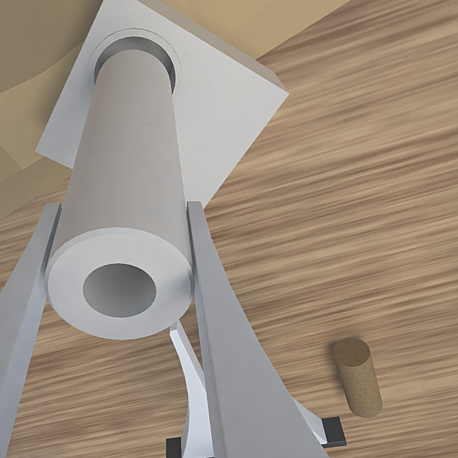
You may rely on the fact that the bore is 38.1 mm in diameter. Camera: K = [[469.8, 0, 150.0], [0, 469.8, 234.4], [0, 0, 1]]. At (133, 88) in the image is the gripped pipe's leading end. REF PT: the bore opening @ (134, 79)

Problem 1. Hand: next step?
It's lined up and straight, so slide it straight in.
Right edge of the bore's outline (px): (175, 83)
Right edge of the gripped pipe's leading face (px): (170, 91)
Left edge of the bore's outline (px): (93, 76)
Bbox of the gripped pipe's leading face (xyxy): [96, 49, 170, 123]
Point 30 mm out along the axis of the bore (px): (133, 102)
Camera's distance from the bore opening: 23.0 cm
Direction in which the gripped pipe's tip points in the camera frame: [-0.01, -0.59, 0.81]
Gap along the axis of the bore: 10 mm
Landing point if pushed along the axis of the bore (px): (134, 80)
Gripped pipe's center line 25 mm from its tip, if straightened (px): (132, 109)
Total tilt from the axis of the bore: 0.1°
